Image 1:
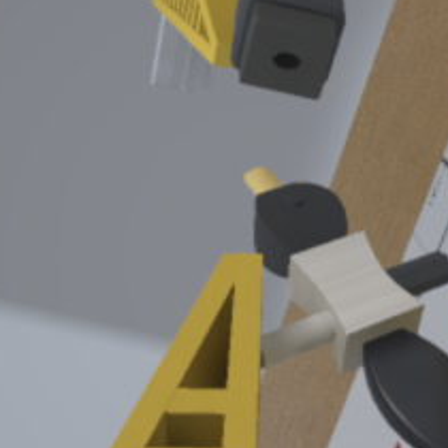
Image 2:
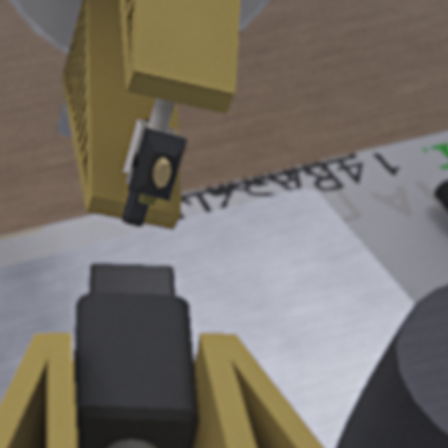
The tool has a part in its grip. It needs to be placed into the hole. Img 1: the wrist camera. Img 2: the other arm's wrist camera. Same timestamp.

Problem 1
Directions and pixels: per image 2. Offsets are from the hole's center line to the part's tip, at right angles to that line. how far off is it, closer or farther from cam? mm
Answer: closer, 2.1 mm
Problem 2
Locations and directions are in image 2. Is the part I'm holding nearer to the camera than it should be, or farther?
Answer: It's nearer than it should be.
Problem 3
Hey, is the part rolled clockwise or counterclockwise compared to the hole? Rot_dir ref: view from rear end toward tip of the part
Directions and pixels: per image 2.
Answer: counterclockwise
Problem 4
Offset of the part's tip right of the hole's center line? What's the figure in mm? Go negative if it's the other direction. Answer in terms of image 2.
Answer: 5.3
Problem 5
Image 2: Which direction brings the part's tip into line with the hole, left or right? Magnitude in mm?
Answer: left, 5.3 mm
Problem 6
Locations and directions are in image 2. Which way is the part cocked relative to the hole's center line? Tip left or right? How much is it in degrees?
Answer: right, 3 degrees
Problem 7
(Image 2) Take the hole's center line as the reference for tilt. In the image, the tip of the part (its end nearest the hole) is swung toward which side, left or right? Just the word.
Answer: right
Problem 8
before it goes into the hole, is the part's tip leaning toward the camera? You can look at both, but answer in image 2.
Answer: yes
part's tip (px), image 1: (256, 173)
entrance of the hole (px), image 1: (287, 61)
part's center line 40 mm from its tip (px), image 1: (441, 417)
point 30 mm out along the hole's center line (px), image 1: (286, 184)
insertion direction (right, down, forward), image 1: [0.01, -0.64, 0.77]
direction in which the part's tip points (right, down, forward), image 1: [-0.47, -0.65, 0.60]
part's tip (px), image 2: (163, 175)
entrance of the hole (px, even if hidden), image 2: (128, 296)
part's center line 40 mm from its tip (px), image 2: (145, 144)
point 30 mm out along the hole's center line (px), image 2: (126, 154)
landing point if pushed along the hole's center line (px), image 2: (170, 283)
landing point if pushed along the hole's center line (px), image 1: (260, 88)
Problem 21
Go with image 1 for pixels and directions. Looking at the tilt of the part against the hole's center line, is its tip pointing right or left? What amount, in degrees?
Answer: left, 29 degrees
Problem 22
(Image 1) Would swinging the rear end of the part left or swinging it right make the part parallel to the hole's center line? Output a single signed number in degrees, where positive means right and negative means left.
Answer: -29
